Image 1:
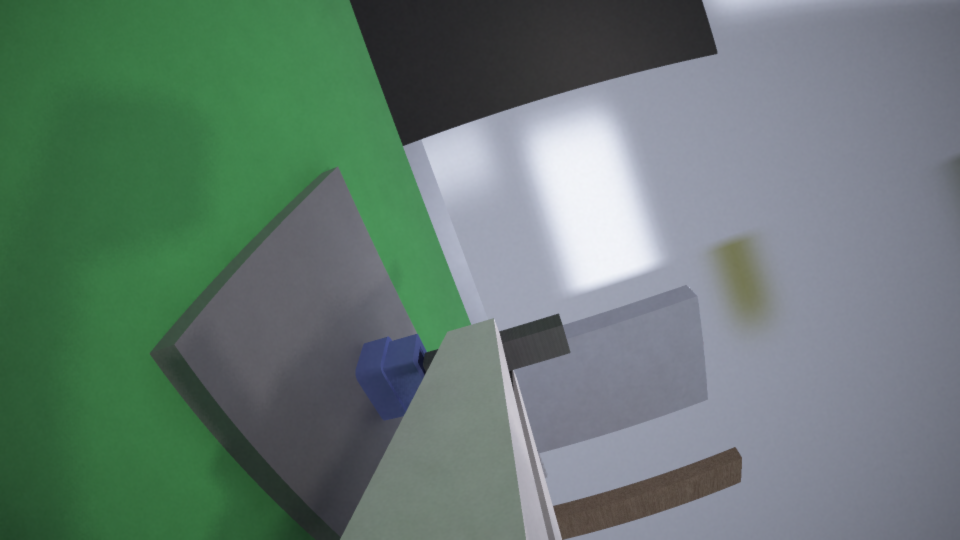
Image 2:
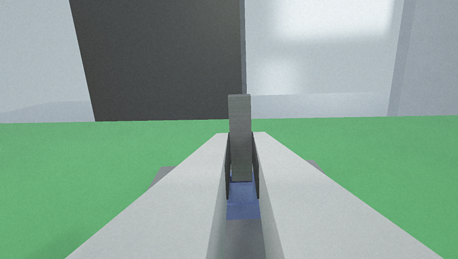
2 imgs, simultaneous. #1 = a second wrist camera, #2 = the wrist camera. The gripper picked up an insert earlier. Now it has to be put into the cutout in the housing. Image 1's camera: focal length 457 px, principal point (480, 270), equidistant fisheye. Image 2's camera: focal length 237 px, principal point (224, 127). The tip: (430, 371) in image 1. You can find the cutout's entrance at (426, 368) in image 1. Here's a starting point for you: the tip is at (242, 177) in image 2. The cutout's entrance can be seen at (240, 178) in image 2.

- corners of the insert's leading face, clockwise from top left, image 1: (424, 352), (437, 377), (435, 390), (422, 365)
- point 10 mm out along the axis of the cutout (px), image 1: (451, 361)
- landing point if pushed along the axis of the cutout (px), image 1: (427, 372)
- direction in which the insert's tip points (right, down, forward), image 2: [0.05, 0.96, 0.29]
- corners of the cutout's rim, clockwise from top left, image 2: (229, 175), (250, 174), (251, 181), (229, 182)
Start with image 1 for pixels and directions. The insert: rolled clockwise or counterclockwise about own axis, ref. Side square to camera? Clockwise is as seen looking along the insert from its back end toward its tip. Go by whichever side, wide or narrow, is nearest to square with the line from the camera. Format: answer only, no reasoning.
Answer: counterclockwise
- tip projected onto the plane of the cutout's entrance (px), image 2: (242, 179)
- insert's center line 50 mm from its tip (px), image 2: (239, 97)
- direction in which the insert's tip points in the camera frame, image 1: [-0.95, 0.30, 0.13]
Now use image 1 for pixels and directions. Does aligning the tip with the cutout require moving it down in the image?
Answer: no
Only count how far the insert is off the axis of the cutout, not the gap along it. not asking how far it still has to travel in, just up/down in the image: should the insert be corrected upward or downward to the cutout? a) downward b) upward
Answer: b
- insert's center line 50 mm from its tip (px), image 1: (561, 334)
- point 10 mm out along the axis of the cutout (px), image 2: (239, 163)
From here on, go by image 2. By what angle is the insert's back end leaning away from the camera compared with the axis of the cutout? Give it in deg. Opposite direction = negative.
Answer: 0
